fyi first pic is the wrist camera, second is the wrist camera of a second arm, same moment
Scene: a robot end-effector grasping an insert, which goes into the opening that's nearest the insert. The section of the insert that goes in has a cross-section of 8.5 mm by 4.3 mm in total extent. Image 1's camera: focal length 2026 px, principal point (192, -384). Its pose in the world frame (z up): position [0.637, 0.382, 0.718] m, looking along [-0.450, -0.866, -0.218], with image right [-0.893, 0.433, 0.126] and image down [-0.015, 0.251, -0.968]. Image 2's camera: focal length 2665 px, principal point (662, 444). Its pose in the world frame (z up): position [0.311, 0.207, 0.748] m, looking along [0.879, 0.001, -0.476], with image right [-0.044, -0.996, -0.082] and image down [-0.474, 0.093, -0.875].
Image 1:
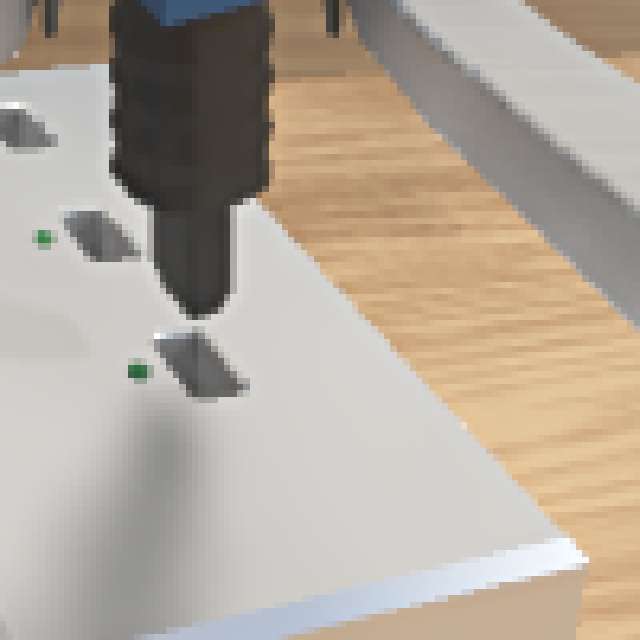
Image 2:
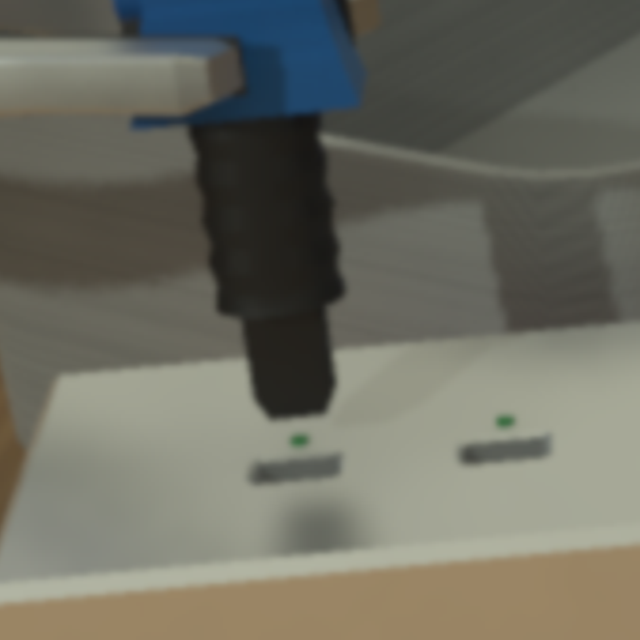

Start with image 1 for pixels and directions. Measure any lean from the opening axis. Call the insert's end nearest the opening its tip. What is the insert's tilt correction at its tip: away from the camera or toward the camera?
The tip needs 4° toward the camera.
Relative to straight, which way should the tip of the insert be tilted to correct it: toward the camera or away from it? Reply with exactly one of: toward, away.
toward
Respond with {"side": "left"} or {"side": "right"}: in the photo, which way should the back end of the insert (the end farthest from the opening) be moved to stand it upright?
{"side": "right"}
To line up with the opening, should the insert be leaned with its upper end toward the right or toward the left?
Its upper end should be leaned toward the right.
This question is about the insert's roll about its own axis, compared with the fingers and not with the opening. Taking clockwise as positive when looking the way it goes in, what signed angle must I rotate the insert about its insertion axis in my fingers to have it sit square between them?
28°
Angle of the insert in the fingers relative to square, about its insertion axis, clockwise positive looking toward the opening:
-28°
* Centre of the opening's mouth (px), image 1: (199, 362)
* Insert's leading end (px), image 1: (191, 297)
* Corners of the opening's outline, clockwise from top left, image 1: (149, 337), (201, 328), (250, 389), (196, 399)
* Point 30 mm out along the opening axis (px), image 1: (244, 45)
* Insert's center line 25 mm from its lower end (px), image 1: (191, 38)
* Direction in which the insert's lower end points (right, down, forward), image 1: [0.00, 0.96, 0.28]
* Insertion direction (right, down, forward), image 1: [-0.13, 0.97, 0.22]
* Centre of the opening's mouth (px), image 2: (295, 467)
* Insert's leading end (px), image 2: (298, 413)
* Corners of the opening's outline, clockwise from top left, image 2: (253, 460), (342, 452), (339, 475), (248, 484)
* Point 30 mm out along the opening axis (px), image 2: (251, 206)
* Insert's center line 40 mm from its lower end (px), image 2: (242, 35)
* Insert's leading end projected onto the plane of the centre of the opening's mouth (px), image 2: (306, 462)
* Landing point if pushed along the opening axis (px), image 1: (182, 357)
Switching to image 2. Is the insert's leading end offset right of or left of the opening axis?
Right
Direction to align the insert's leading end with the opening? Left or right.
Left
